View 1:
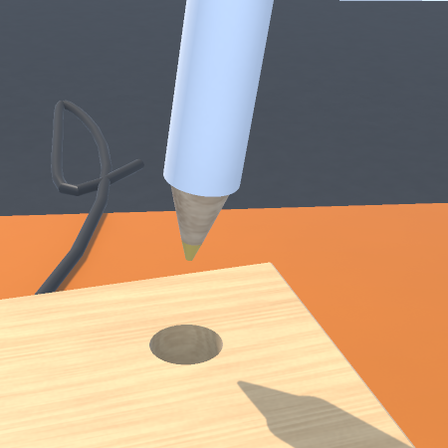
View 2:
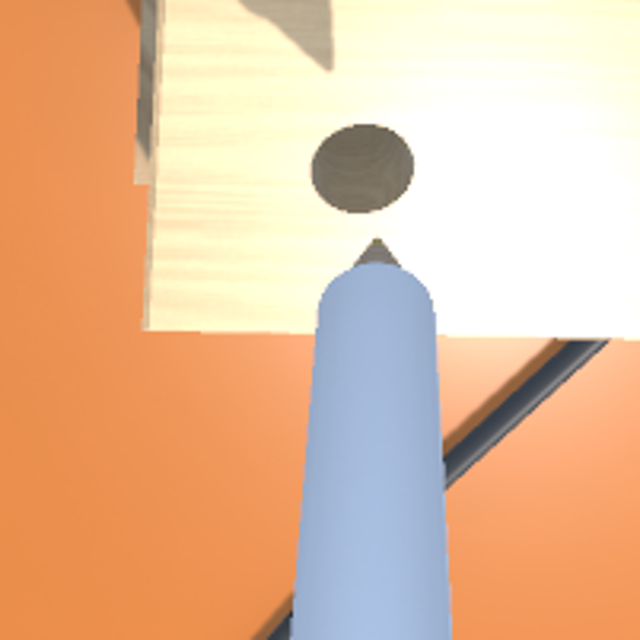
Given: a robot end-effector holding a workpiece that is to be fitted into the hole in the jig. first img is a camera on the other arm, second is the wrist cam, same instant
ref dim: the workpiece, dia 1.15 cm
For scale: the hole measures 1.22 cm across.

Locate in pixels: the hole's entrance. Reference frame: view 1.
(186, 343)
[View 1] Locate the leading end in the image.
(189, 259)
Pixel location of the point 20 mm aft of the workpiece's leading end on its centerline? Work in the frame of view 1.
(207, 141)
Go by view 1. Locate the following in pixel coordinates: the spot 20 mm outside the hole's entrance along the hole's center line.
(186, 236)
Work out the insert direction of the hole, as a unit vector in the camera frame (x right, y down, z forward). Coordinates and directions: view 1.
[-0.04, 0.88, 0.47]
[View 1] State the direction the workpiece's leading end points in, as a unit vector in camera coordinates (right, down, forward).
[-0.18, 0.85, 0.50]
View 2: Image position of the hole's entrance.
(362, 169)
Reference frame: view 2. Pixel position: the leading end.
(377, 242)
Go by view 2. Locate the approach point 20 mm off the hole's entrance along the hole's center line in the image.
(379, 272)
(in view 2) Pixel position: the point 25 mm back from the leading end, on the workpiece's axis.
(375, 381)
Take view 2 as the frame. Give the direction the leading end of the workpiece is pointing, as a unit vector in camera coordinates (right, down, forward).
[0.01, -0.30, 0.95]
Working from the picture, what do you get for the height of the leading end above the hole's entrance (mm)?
16.7
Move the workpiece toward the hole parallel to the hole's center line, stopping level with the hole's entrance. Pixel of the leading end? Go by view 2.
(363, 158)
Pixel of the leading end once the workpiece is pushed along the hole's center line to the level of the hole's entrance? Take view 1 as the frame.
(189, 348)
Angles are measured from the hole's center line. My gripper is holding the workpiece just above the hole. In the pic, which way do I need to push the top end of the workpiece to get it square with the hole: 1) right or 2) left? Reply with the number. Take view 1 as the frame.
2
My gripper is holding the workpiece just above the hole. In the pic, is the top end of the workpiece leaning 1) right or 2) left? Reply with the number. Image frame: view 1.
1
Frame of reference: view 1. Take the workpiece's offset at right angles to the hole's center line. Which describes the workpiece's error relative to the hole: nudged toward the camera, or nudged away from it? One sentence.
It's nudged toward the camera.
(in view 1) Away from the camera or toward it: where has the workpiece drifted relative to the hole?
Toward it
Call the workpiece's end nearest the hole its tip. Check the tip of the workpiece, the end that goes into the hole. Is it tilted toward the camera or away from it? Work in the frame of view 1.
Away from it
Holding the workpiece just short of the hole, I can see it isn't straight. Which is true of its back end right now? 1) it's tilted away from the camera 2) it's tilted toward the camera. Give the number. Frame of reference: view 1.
2
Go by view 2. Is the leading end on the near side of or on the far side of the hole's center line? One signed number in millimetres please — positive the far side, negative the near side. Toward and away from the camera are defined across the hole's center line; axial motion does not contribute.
-1.4
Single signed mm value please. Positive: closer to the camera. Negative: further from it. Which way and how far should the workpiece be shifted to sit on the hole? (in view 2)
-1.4
